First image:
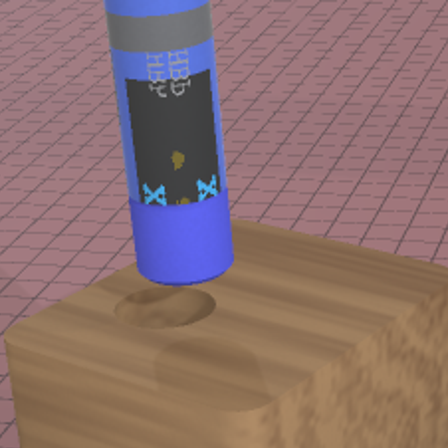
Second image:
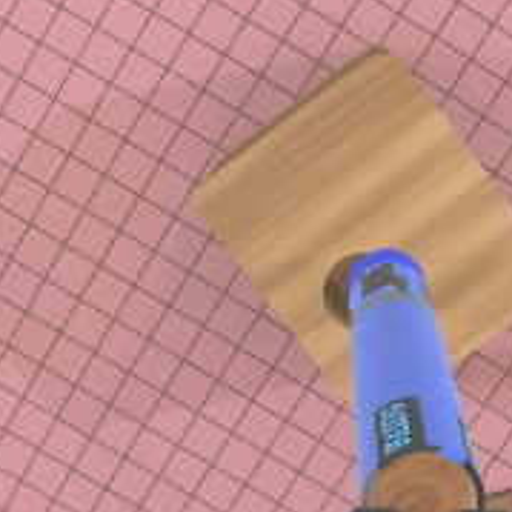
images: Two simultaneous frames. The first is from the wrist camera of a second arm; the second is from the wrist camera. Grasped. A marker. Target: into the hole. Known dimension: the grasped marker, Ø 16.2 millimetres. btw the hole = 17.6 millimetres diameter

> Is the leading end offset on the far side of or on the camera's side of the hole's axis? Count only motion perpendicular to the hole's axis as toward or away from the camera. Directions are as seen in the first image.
Camera's side
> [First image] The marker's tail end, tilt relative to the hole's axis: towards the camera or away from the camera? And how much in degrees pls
0.2 degrees towards
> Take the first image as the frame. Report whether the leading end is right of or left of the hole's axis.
Right
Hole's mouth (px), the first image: [165, 306]
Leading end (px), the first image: [186, 268]
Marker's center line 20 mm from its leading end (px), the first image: [173, 153]
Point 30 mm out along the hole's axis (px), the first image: [150, 137]
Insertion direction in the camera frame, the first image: [0.04, 0.85, 0.52]
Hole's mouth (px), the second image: [364, 292]
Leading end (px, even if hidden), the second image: [386, 285]
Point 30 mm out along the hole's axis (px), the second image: [368, 324]
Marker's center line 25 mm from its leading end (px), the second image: [392, 315]
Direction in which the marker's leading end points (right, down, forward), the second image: [0.02, -0.35, 0.94]
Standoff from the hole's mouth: 8.4 mm
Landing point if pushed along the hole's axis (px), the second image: [385, 277]
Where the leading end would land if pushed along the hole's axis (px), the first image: [189, 314]
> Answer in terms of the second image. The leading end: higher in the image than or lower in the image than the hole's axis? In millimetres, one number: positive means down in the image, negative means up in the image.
-3.3
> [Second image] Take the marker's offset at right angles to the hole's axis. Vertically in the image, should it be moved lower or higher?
Lower
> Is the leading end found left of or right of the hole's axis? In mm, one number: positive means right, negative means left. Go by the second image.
4.5
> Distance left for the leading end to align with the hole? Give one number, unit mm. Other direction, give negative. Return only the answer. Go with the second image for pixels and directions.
4.5
